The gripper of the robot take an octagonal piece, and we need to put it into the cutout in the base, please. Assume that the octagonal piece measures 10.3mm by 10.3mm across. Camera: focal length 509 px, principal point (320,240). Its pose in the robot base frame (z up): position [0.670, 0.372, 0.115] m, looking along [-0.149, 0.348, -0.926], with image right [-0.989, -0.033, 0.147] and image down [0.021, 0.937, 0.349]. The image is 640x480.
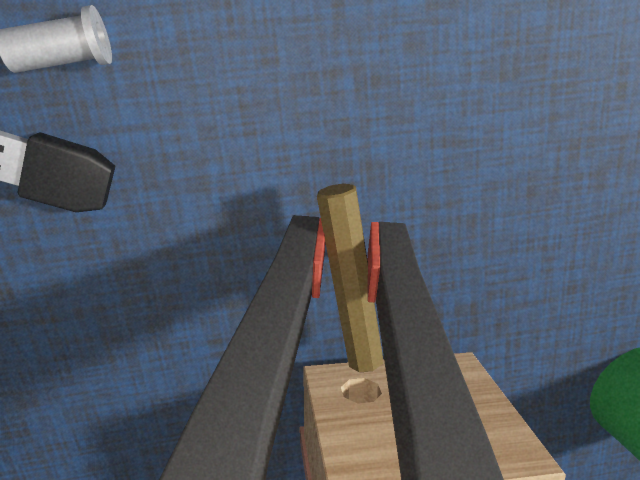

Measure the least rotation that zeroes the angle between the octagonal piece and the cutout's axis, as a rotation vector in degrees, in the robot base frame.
[0, 0, -10]
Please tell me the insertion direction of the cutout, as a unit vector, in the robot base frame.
[-0.03, 1.00, 0.00]
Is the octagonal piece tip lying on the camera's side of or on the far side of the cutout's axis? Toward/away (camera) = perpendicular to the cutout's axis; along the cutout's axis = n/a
far side
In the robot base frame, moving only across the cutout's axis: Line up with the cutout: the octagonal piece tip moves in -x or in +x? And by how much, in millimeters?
+x, 1 mm
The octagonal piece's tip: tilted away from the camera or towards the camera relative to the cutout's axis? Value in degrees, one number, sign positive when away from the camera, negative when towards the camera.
3
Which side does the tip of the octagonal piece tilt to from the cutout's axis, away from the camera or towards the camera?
away
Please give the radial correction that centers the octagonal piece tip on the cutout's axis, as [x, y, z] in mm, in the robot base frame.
[1.5, 0.0, 0.7]
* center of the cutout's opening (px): (361,390)
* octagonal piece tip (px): (366,362)
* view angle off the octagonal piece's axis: 54°
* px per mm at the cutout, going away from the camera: 2.0
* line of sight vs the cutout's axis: 53°
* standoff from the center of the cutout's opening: 9 mm
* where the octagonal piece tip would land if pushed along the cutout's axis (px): (365,388)
